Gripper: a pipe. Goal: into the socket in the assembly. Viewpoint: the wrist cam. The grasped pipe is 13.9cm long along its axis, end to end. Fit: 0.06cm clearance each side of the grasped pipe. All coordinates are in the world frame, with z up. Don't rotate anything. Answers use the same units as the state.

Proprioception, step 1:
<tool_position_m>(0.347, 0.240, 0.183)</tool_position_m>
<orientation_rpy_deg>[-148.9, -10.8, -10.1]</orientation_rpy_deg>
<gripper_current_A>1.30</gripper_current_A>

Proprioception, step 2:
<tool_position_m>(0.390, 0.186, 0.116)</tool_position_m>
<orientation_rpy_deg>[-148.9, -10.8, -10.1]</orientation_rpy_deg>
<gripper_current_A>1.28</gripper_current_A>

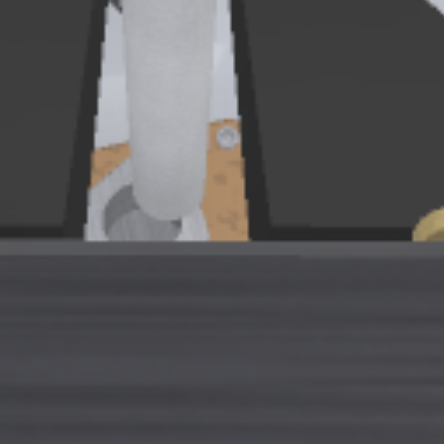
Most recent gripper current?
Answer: 1.28 A

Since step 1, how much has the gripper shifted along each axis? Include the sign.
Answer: (0.043, -0.054, -0.067)

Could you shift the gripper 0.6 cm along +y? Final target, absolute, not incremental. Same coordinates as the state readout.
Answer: (0.390, 0.192, 0.116)
